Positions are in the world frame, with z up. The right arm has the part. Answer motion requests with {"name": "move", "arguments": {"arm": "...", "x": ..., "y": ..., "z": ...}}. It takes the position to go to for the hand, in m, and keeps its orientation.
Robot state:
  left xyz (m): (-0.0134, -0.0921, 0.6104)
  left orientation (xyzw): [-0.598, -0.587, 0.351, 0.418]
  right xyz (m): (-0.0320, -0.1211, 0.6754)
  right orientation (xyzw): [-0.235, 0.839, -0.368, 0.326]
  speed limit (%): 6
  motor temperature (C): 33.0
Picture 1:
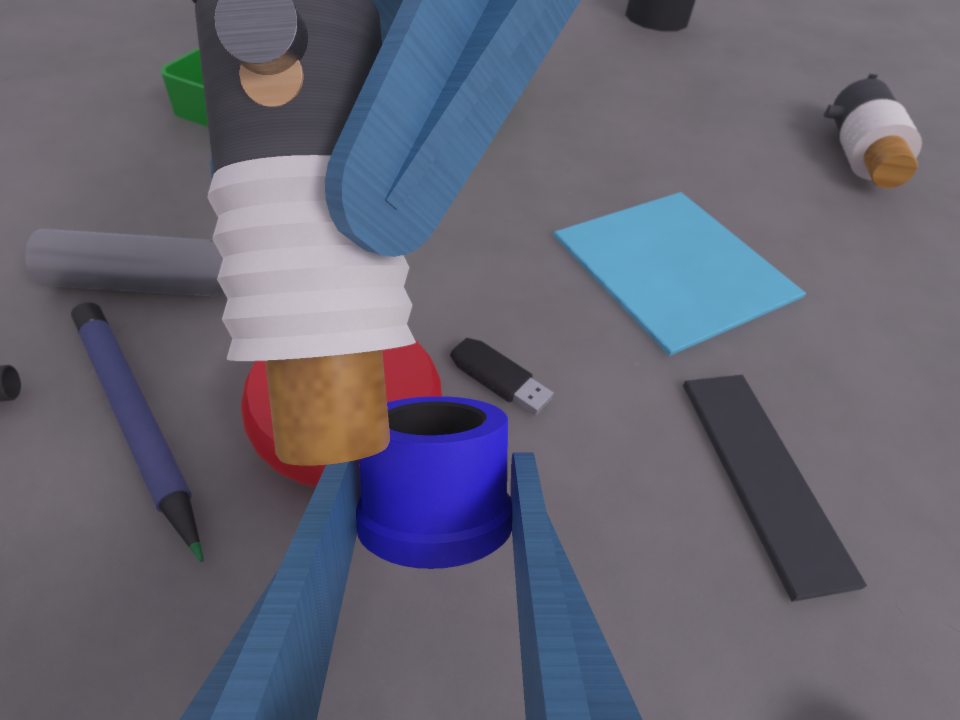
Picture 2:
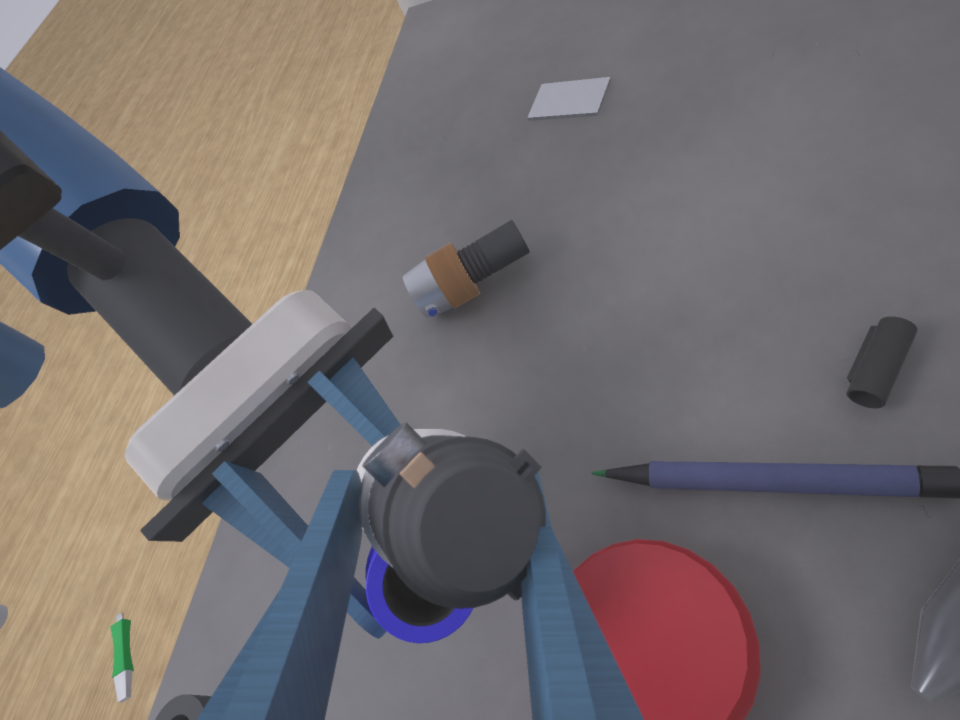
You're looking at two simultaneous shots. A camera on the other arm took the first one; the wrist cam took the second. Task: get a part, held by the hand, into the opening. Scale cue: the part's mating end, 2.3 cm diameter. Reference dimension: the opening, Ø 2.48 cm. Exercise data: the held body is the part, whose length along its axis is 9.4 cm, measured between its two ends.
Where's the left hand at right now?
(-0.0134, -0.0921, 0.6104)
